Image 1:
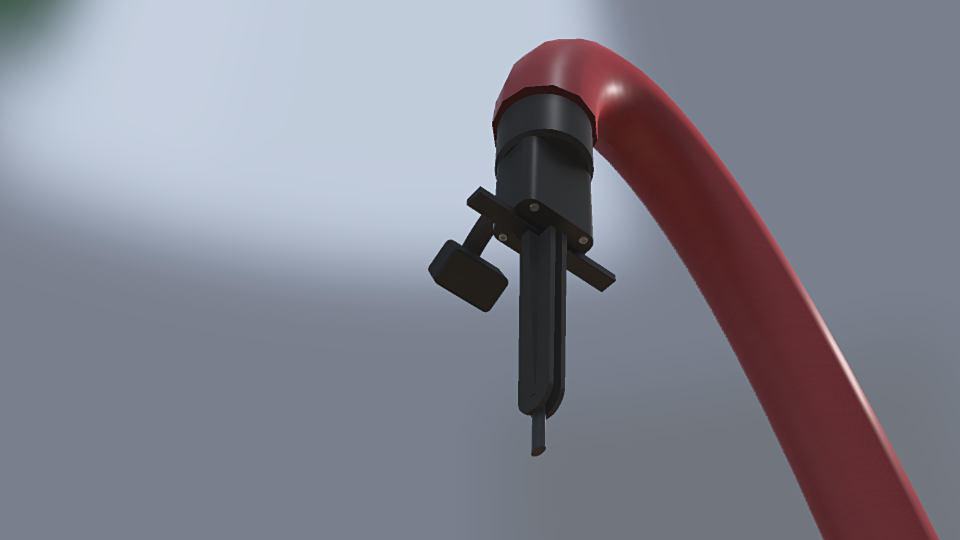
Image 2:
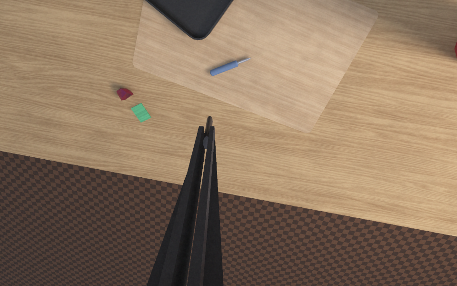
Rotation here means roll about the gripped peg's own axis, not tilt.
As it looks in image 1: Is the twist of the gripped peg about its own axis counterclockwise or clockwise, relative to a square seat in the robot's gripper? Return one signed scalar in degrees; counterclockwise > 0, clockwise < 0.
3.2
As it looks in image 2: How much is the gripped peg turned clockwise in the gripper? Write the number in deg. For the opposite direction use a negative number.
3.2
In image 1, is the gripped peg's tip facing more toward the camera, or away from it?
toward
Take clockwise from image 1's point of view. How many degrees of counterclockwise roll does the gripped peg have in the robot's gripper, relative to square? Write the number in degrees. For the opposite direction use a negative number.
3.2
